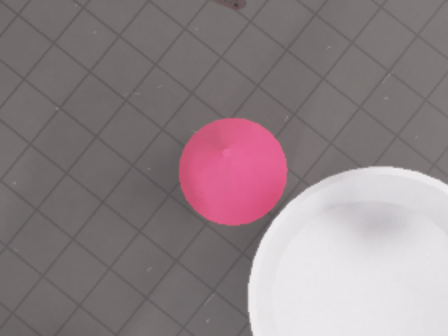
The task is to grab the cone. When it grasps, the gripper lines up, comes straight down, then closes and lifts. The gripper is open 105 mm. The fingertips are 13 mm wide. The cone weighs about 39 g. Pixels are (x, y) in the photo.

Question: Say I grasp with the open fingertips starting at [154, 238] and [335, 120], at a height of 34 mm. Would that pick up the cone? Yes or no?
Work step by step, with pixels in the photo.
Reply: Way in: clear.
The fingers overlap it by 5 mm from their tips.
They meet a corner or a slope.
That's too steep for friction to hold.
Answer: No
